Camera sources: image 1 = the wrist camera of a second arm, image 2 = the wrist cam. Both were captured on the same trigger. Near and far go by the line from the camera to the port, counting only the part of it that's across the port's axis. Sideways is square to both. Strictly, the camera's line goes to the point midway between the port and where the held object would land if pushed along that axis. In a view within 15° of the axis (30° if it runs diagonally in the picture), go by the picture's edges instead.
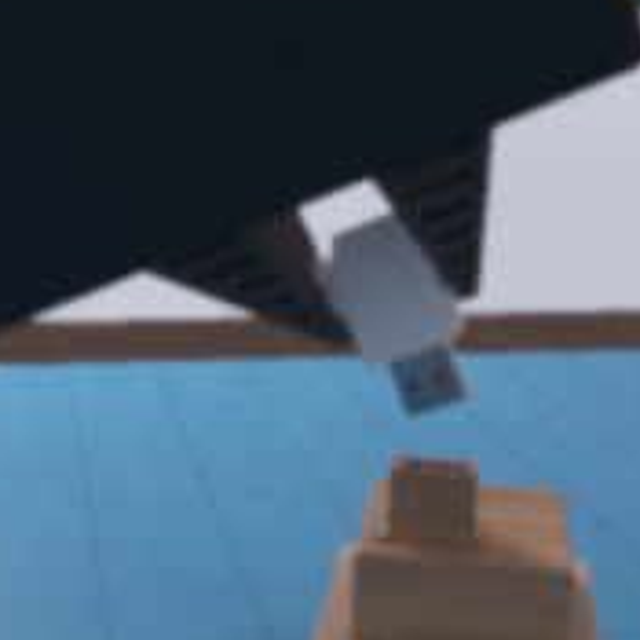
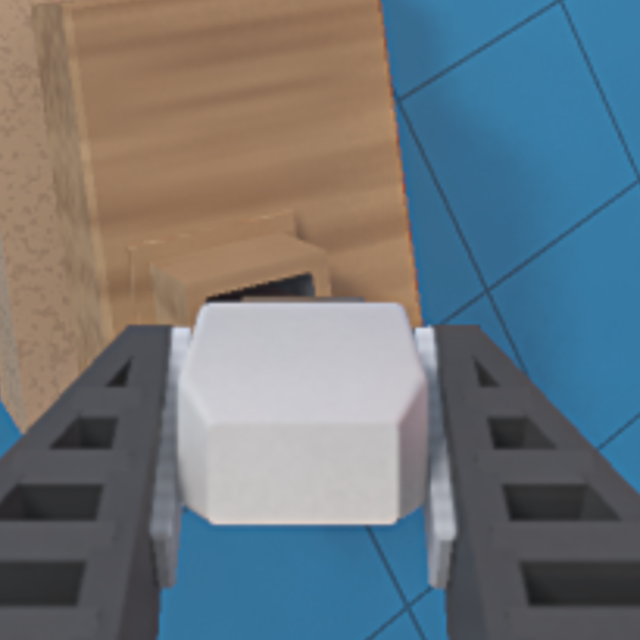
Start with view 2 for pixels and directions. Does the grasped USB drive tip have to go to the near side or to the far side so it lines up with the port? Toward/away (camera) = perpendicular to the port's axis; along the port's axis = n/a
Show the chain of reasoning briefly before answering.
View 2: tip at (302, 318), port at (262, 308)
View 1: tip at (439, 406), port at (435, 464)
Let g be the gap along the axis, d the offset away from view 2's camera, and s the offset downward in view 2
s ≈ -1.0 mm
In view 2 it looks 4.0 mm out along the axis: 0.43 g + 0.9 d + 0.01 s = 4.0
In view 1 it looks 11.1 mm out along the axis: 0.95 g - 0.19 d - 0.23 s = 11.1
Solving: g = 11.3 mm, d = -0.9 mm
Final answer: far side
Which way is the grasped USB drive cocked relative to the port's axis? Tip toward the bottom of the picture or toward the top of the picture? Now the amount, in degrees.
up, 14 deg
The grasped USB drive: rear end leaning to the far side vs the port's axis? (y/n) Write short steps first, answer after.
Tip at (302, 318)
30 mm back along its center line: (302, 432)
If it were straight, that would be at (460, 405)
The difference has a component of 111.6 px to the near side
At about 11.44 px/mm, that's 111.6 / 11.44 = 9.8 mm
Its rear end leans asin(9.8 / 30) = 19° that way, so its tip points to the far side
Final answer: no
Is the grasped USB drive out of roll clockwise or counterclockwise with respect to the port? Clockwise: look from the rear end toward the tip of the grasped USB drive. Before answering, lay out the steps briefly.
Across its tip, its midline runs from (242, 318) to (363, 318)
Matched to the port, that would run from (242, 326) to (362, 310)
So it's rolled about 8° clockwise
Final answer: clockwise
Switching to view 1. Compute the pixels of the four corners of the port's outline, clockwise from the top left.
(402, 458), (468, 463), (468, 471), (401, 466)
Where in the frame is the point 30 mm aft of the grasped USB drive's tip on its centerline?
(382, 257)
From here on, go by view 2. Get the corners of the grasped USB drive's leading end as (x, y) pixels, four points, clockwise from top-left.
(242, 296), (363, 296), (363, 341), (242, 341)
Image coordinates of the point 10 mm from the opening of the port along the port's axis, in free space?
(299, 329)
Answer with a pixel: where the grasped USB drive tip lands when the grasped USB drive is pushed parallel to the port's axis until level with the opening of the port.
(260, 295)
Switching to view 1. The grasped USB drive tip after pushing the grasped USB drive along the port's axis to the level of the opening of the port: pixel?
(435, 462)
